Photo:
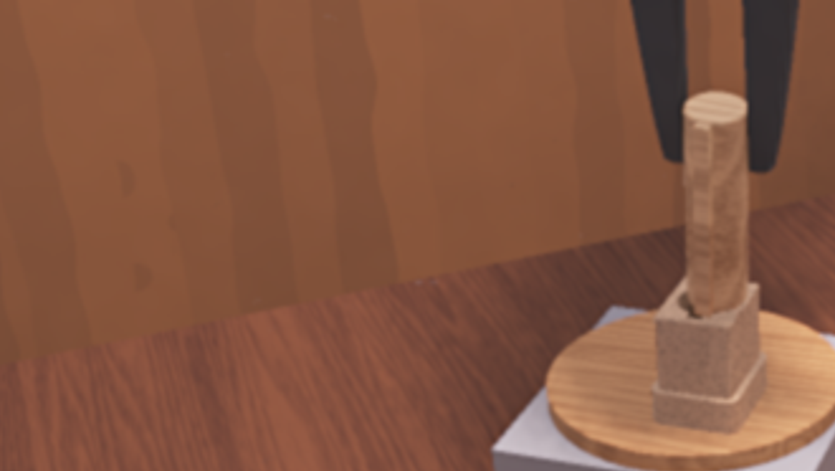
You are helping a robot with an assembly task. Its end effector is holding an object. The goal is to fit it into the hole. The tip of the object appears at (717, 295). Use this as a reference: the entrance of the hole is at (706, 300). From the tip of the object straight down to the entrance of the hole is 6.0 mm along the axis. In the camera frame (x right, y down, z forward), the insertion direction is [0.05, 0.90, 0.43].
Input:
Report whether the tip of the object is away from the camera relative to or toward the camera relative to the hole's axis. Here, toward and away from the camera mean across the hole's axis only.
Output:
Toward
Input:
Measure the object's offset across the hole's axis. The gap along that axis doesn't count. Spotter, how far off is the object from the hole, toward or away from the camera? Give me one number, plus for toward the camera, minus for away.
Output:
+8.6 mm
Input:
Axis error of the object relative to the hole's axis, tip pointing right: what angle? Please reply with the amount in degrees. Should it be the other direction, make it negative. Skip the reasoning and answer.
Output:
-1.5
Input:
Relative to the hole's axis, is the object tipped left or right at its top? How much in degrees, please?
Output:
Right, 1.5°
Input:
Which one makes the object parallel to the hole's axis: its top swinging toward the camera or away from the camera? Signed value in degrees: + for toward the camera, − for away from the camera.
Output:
-8.3
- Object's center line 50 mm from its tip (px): (716, 155)
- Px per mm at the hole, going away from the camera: 1.5
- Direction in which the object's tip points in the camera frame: [0.02, 0.83, 0.55]
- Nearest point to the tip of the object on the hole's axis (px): (706, 283)
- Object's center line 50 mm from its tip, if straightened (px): (711, 144)
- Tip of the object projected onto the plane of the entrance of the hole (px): (718, 312)
